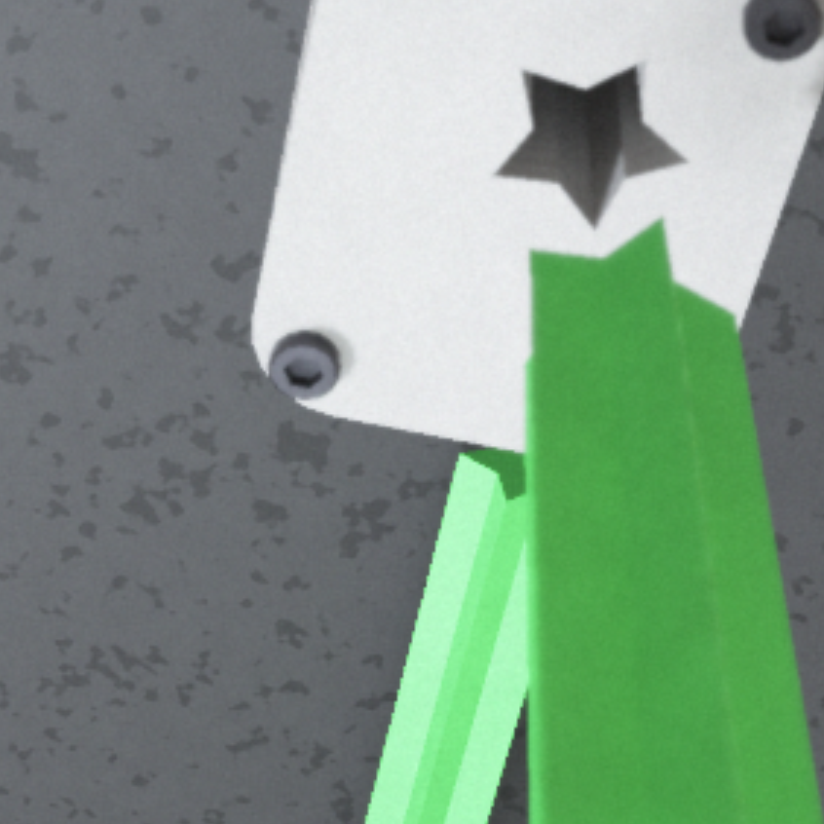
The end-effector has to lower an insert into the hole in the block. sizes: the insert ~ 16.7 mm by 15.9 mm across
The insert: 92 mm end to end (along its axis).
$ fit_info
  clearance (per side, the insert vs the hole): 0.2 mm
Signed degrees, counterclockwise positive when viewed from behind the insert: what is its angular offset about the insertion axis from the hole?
+11

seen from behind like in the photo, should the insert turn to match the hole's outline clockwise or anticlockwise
clockwise

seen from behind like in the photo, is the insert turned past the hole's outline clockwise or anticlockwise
anticlockwise

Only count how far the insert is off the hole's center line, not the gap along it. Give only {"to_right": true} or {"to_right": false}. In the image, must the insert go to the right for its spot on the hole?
{"to_right": false}
